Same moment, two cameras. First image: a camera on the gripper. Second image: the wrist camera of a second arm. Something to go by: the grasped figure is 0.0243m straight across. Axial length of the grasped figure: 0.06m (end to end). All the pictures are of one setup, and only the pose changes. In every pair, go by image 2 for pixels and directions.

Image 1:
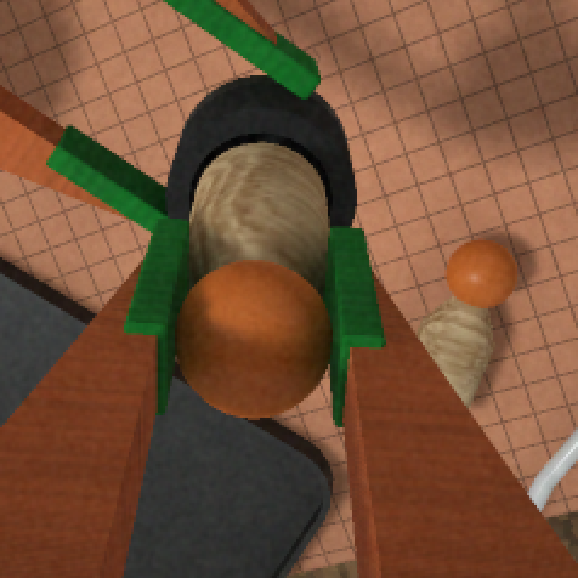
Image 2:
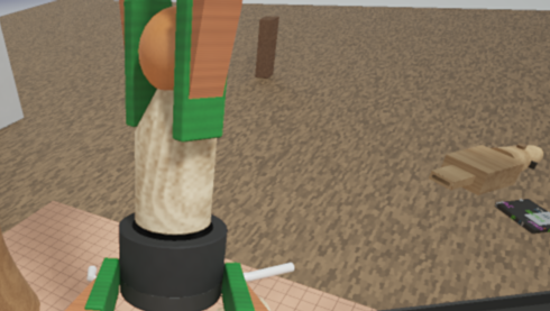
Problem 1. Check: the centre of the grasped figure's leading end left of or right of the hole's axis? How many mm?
0.0 mm
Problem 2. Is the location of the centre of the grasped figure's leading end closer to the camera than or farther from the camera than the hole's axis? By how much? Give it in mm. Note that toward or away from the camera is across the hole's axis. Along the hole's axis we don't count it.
0.0 mm
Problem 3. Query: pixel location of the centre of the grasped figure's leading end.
(172, 220)
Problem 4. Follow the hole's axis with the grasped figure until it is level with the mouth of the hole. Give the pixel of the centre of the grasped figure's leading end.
(172, 224)

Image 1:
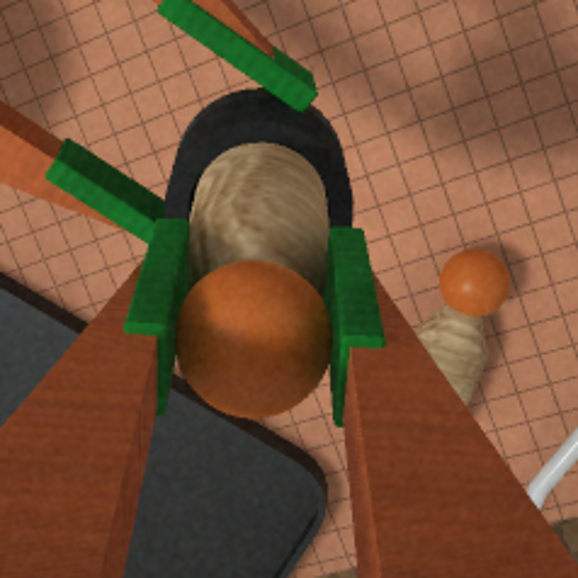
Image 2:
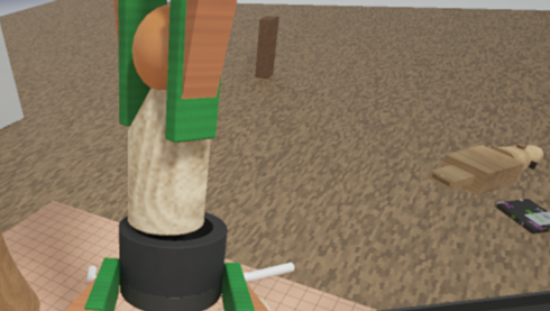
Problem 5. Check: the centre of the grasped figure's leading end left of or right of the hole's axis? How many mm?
Left, 2.3 mm
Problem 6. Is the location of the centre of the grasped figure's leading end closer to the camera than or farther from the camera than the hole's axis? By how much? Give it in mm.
Closer, 1.2 mm
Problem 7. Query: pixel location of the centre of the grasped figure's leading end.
(165, 221)
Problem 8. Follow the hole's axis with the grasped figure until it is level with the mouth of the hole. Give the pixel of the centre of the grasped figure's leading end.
(165, 226)

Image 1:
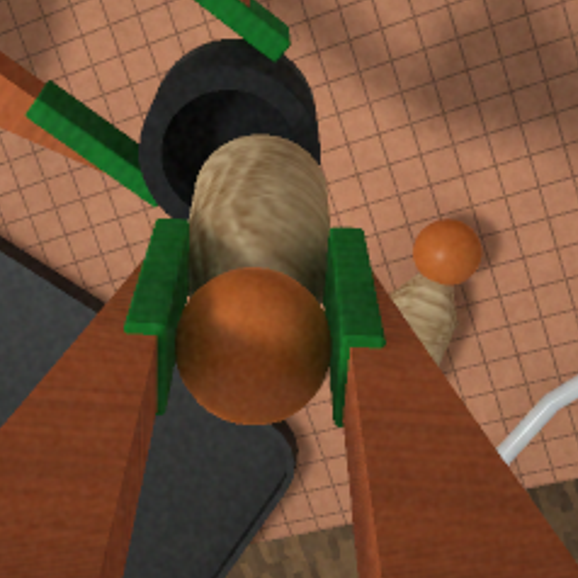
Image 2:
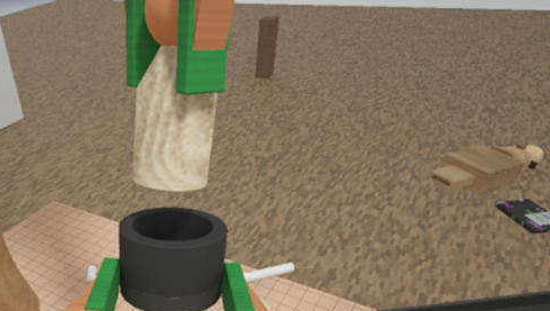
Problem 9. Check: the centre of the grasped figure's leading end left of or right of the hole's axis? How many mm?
Left, 1.4 mm
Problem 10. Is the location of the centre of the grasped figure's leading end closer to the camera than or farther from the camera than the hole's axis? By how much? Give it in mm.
Farther, 7.1 mm
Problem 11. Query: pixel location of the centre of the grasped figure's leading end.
(169, 182)
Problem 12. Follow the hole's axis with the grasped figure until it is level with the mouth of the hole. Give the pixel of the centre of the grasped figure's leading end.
(168, 217)
